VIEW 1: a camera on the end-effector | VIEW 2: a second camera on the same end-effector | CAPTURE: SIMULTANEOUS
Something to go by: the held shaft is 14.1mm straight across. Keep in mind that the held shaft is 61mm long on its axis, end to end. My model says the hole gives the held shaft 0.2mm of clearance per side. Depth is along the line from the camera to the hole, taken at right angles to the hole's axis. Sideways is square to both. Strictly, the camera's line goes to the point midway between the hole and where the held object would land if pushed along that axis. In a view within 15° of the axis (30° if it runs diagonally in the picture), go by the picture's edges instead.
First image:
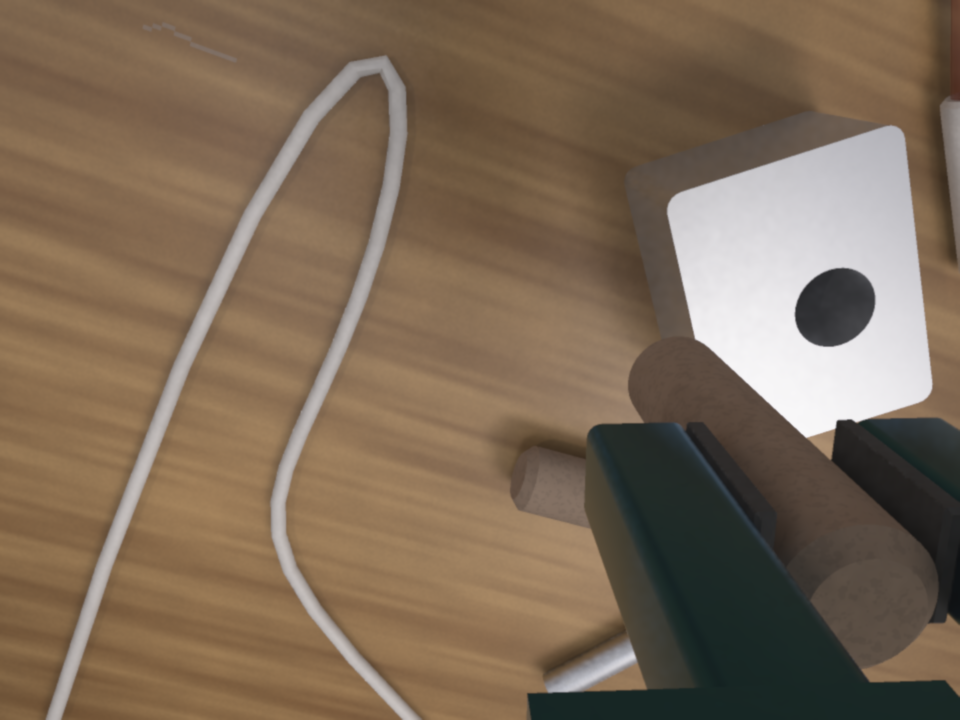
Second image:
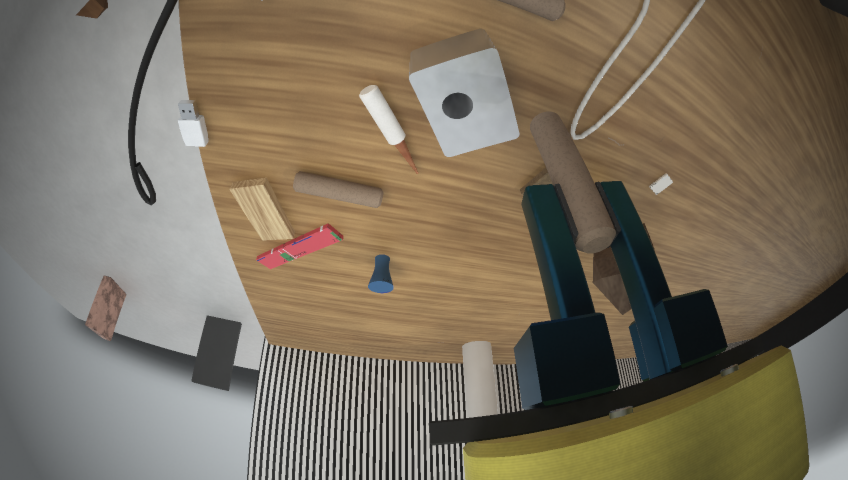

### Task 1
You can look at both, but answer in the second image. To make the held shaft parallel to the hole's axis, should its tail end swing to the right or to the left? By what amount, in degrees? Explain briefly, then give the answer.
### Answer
Tip at (544, 122)
50 mm back along its center line: (587, 216)
If it were straight, that would be at (584, 210)
The difference has a component of 2.1 px to the right
At about 2.92 px/mm, that's 2.1 / 2.92 = 0.7 mm
Its tail end leans asin(0.7 / 50) = 1° that way, so its tip points to the left
So: 1° left

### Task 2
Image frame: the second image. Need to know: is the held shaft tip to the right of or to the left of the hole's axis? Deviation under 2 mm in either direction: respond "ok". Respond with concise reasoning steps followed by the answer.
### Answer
Tip at (544, 122), hole at (457, 106)
Gap along the axis ≈ 20.5 mm
Pushed straight in, it lands at (531, 98)
Its miss has a component of 72.3 px to the right
Scale that way ≈ 2.12 px/mm
Offset = 72.3 / 2.12 = 34.1 mm
So: right

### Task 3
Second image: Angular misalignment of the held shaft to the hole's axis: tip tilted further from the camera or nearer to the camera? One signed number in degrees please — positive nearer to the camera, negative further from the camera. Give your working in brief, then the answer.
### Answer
Tip at (544, 122)
50 mm back along its center line: (587, 216)
If it were straight, that would be at (584, 210)
The difference has a component of 7.0 px further from the camera
At about 1.84 px/mm, that's 7.0 / 1.84 = 3.8 mm
Its tail end leans asin(3.8 / 50) = 4° that way, so its tip points nearer to the camera
So: 4
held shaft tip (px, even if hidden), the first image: (671, 377)
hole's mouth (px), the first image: (835, 308)
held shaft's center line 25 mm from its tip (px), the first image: (724, 442)
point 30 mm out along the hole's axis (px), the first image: (935, 371)
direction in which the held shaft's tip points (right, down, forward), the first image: [-0.04, -0.29, 0.95]
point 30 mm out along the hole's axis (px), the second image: (464, 144)
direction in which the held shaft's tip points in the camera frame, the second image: [-0.06, -0.84, 0.54]
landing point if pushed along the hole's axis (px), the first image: (636, 333)

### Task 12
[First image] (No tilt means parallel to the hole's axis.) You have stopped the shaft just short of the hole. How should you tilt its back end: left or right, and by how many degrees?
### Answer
Right, 2°

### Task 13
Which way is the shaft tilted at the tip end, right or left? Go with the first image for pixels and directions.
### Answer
Right
